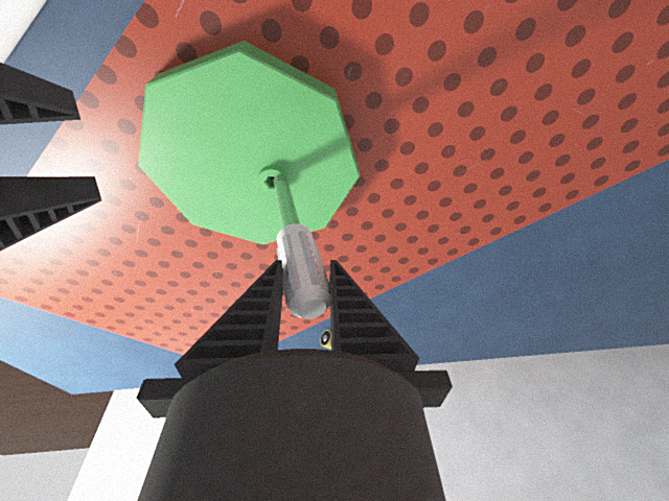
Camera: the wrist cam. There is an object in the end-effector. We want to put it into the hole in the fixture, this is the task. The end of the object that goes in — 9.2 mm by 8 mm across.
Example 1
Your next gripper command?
Tilt the object's back end 9 degrees left and 10 degrees away from the camera, pivoting on its tip. Shift the object 4 mm left and 4 mm away from the camera. Then slide it straight in.
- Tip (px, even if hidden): (280, 179)
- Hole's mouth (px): (272, 182)
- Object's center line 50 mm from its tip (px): (290, 222)
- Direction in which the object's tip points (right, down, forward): [-0.26, -0.60, 0.75]
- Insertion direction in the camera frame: [-0.06, -0.71, 0.70]
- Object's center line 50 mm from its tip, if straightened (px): (273, 233)
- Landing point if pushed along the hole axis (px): (280, 178)
